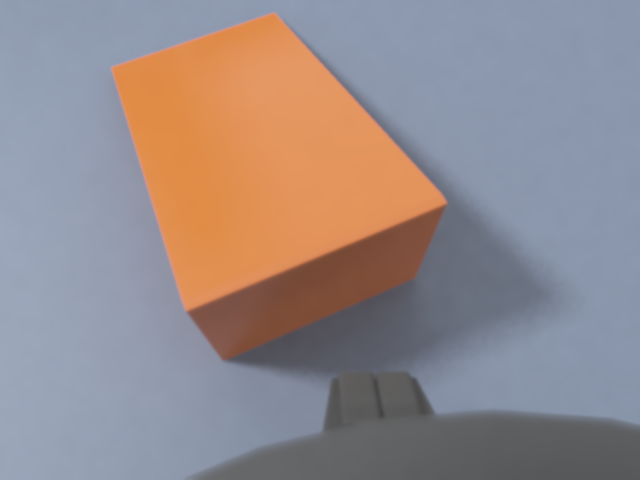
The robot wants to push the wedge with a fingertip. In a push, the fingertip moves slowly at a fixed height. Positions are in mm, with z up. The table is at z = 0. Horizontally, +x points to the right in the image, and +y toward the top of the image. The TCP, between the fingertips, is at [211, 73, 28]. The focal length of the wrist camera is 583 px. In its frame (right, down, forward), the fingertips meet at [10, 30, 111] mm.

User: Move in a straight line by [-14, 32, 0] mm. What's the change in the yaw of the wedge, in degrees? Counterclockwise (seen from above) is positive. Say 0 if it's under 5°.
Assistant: 0
